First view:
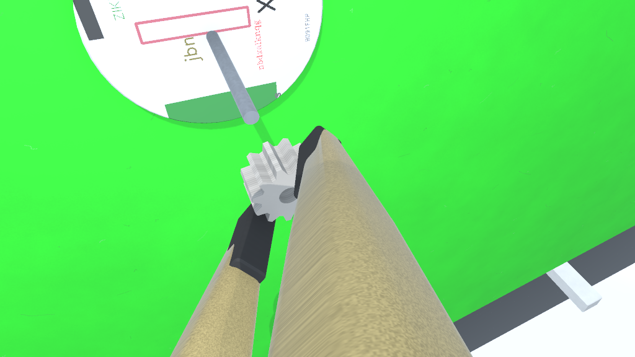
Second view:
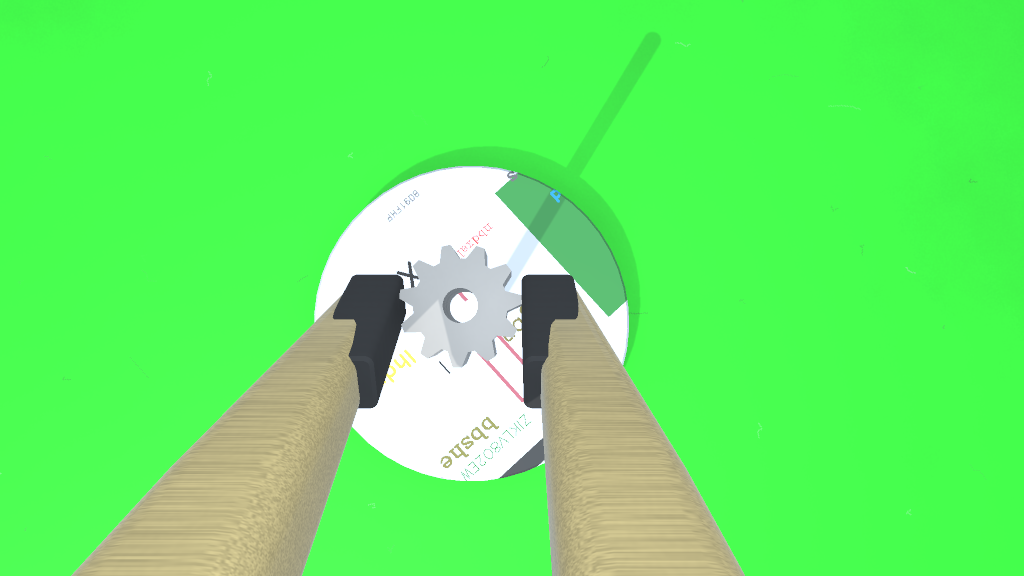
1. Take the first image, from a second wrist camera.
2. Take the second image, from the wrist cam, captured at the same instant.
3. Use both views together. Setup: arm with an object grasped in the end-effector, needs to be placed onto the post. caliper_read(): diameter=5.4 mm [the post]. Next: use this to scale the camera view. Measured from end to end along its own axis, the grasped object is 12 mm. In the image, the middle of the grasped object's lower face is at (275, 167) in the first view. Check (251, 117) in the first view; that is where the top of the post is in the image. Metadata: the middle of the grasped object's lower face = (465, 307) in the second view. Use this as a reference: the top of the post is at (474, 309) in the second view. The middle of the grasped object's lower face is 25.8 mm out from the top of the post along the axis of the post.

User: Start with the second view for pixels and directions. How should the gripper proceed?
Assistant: It's lined up and straight, so guide it straight on.
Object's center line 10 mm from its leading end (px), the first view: (286, 190)
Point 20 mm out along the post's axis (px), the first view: (269, 155)
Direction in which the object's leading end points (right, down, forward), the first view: [-0.38, -0.65, 0.65]
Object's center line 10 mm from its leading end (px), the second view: (461, 305)
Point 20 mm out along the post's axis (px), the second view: (468, 307)
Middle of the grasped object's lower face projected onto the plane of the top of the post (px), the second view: (474, 310)
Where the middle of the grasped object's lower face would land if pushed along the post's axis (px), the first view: (251, 117)
